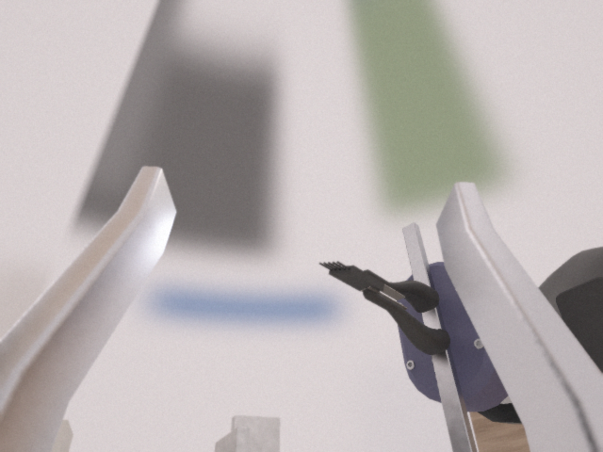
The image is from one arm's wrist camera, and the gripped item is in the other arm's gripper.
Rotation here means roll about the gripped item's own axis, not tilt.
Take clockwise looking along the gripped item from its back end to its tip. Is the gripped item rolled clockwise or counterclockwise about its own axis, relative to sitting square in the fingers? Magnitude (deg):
22° counterclockwise

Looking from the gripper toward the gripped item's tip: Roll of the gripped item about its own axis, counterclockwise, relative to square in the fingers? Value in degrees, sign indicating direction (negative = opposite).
+22
